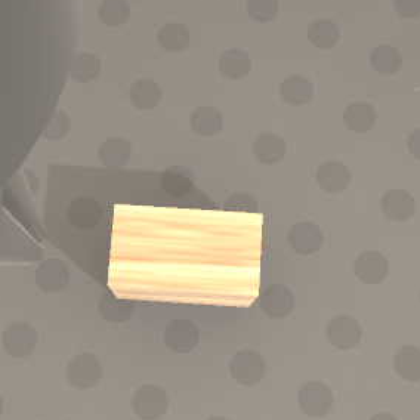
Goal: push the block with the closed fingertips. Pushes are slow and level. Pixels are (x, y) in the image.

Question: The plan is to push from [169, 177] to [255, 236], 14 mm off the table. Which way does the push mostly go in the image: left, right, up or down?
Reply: right

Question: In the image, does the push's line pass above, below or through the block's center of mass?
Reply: Above it

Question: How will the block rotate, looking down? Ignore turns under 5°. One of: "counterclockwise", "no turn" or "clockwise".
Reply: clockwise
